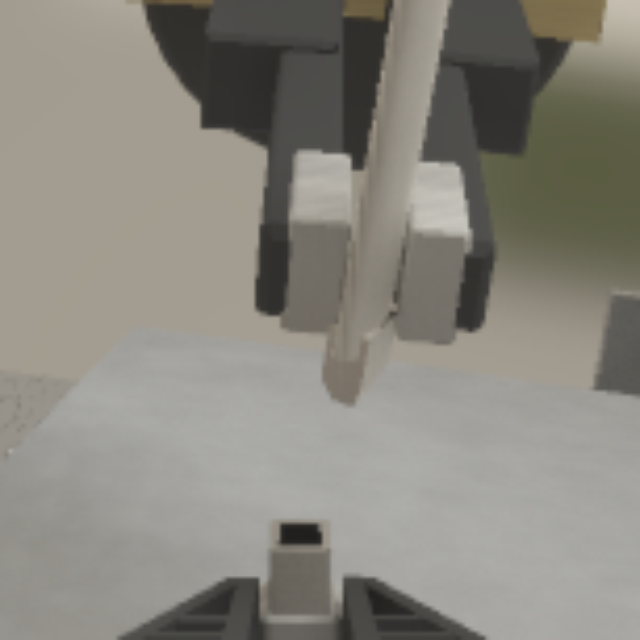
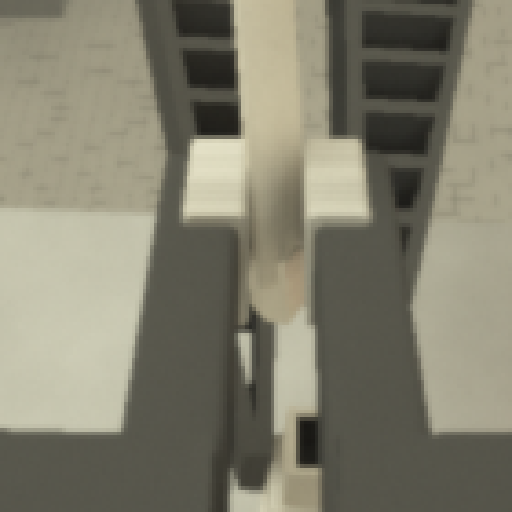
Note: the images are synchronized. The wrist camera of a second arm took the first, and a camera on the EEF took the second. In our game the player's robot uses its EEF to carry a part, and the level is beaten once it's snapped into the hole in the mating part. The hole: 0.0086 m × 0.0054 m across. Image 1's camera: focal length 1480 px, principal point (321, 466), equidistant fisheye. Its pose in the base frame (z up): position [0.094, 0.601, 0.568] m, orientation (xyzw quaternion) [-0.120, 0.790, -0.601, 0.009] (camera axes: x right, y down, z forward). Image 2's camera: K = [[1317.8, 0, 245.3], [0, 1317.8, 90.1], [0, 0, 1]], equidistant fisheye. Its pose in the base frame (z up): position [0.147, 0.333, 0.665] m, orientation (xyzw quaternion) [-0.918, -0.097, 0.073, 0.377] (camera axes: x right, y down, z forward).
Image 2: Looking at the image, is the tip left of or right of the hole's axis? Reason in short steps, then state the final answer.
Tip at (285, 313), hole at (315, 441)
Gap along the axis ≈ 20.5 mm
Pushed straight in, it lands at (271, 399)
Its miss has a component of 51.1 px left
Scale that way ≈ 7.19 px/mm
Offset = 51.1 / 7.19 = 7.1 mm
=> left
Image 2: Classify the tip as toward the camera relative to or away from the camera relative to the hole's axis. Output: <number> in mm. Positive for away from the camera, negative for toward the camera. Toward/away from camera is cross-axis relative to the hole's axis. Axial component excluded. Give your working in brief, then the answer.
Image 2: tip at (285, 313), hole at (315, 441)
Image 1: tip at (350, 395), hole at (300, 534)
Let g be the gap along the axis, d the offset away from image 2's camera, and s the offset to the right in image 2
s ≈ -7.1 mm
In image 2 it looks 15.2 mm out along the axis: 0.53 g + 0.85 d + 0.03 s = 15.2
In image 1 it looks 16.9 mm out along the axis: 0.94 g - 0.34 d + 0.06 s = 16.9
Solving: g = 20.4 mm, d = 5.4 mm
=> 5.4
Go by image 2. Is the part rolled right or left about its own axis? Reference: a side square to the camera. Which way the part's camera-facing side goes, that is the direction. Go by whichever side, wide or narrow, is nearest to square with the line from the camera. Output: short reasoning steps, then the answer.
Across its tip, its midline runs from (275, 311) to (295, 316)
Square to the camera, that would run from (274, 314) to (296, 313)
So it's rolled about 27° left
=> left
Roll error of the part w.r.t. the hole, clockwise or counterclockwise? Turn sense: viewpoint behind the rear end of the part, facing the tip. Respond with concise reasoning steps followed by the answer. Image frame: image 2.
Across its tip, its midline runs from (275, 311) to (295, 316)
Matched to the hole, that would run from (274, 314) to (296, 313)
So it's rolled about 25° clockwise
=> clockwise
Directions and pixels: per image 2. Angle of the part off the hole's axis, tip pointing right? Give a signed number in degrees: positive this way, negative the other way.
11
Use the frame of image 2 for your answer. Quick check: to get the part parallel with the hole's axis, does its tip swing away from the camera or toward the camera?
away
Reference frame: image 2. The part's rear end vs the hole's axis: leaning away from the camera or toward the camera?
away
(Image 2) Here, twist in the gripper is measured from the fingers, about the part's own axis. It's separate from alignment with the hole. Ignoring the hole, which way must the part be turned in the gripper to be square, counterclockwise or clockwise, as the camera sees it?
It must be turned counterclockwise in the gripper.
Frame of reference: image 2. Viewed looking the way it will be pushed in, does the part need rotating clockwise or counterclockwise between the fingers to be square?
counterclockwise
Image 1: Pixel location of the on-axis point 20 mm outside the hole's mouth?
(299, 386)
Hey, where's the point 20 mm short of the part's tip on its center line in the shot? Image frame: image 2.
(276, 179)
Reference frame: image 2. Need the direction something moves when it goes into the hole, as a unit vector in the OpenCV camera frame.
[-0.07, 0.72, 0.69]
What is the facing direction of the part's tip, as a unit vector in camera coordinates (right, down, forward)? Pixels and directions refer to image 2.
[0.07, 0.89, 0.44]
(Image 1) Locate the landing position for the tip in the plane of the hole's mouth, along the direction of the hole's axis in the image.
(349, 552)
